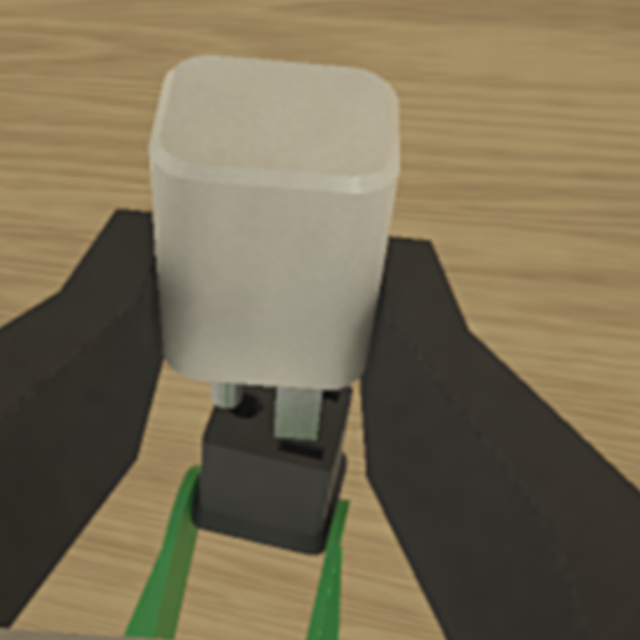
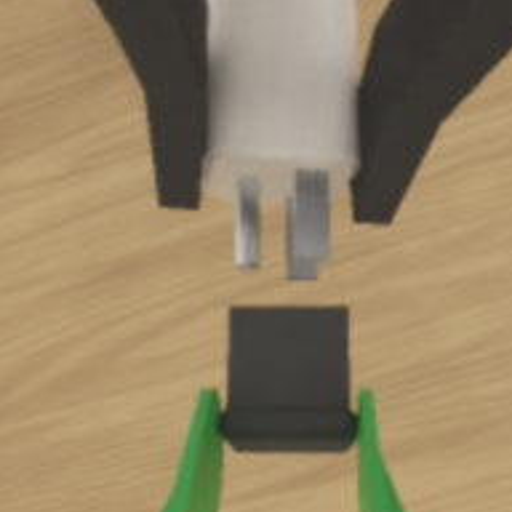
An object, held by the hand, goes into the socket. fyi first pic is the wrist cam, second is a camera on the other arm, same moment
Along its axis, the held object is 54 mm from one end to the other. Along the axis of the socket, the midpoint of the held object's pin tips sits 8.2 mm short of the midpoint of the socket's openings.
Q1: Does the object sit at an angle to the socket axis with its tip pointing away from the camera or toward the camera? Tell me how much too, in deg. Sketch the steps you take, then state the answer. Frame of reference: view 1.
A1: If it were straight, the object would be seen about 41° from end-on
It's seen about 38° from end-on
Its rear end leans 41 - 38 = 3° toward the camera, so its tip points away from the camera
So: away, 3 degrees
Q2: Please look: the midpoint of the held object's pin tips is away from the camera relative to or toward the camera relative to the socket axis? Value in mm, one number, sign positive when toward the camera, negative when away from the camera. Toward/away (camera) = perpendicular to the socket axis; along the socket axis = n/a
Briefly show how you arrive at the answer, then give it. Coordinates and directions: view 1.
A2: View 1: tip at (264, 400), socket at (280, 412)
View 2: tip at (279, 270), socket at (290, 320)
Let g be the gap along the axis, d the offset away from view 1's camera, and s the offset to the right in view 1
s ≈ -2.7 mm
In view 1 it looks 1.7 mm out along the axis: 0.65 g + 0.76 d + 0.01 s = 1.7
In view 2 it looks 9.3 mm out along the axis: 0.96 g - 0.29 d - 0.04 s = 9.3
Solving: g = 8.2 mm, d = -4.7 mm
So: 4.7
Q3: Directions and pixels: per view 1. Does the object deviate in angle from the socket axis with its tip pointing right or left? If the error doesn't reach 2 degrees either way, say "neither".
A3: neither
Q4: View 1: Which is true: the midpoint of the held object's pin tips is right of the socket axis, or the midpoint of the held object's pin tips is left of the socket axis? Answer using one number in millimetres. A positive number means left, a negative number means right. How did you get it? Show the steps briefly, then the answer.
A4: Tip at (264, 400), socket at (280, 412)
Gap along the axis ≈ 8.2 mm
Pushed straight in, it lands at (261, 433)
Its miss has a component of 16.8 px left
Scale that way ≈ 6.16 px/mm
Offset = 16.8 / 6.16 = 2.7 mm
So: 2.7
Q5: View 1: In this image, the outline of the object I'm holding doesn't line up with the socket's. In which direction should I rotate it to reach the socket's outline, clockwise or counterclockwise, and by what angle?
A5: Clockwise, 11°.
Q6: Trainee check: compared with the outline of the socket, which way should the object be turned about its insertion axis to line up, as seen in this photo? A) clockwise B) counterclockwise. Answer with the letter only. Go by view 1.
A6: A
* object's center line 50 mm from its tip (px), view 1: (277, 142)
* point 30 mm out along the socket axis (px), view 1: (295, 278)
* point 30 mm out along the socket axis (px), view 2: (292, 175)
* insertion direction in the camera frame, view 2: [0.00, 0.98, -0.21]
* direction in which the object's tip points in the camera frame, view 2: [0.02, 0.99, -0.15]
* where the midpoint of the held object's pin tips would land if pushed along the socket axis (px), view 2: (279, 312)
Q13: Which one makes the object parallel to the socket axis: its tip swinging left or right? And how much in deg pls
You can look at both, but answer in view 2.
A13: left, 1 degree
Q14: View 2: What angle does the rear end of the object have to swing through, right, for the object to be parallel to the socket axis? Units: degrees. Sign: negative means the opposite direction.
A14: 1
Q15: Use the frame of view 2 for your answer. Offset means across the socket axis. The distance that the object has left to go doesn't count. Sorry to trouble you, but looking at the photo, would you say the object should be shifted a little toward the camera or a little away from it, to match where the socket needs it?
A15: away
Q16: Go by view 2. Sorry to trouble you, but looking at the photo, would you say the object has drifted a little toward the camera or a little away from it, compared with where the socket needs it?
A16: toward
